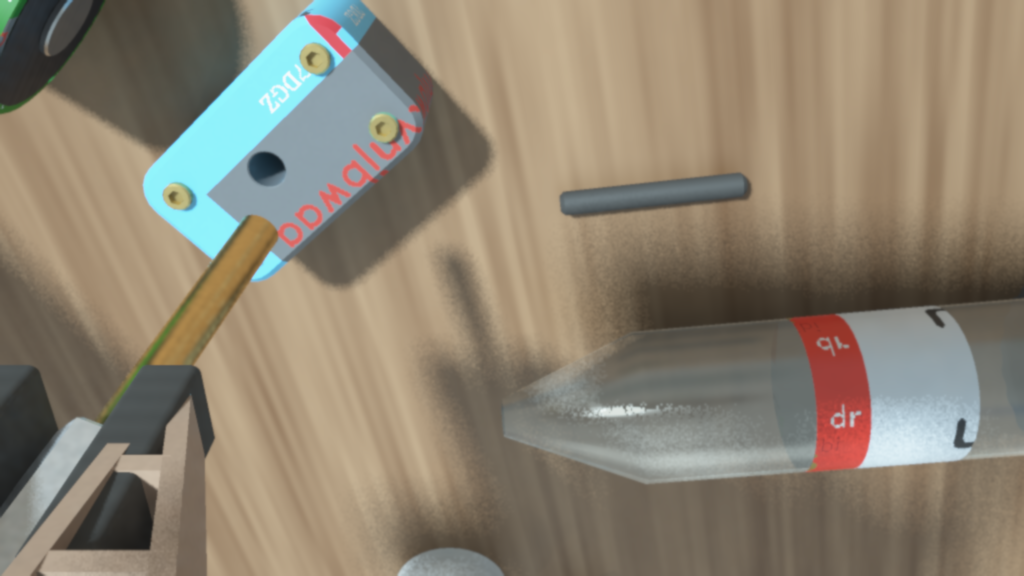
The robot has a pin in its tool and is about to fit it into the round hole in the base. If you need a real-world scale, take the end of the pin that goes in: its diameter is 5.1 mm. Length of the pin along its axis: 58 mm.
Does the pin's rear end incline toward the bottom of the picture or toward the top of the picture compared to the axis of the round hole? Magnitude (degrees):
15 deg down

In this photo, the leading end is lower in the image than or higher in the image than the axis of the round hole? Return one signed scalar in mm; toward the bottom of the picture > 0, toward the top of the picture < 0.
0.1

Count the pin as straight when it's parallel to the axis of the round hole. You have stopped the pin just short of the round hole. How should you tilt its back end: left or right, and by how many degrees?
Right, 14°
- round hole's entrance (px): (266, 169)
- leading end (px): (259, 230)
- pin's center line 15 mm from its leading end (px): (202, 312)
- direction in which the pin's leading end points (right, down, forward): [0.25, -0.69, 0.68]
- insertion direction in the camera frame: [0.00, -0.49, 0.87]
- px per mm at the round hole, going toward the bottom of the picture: 6.4
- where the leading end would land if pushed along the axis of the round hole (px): (295, 170)
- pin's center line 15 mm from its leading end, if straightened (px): (225, 286)
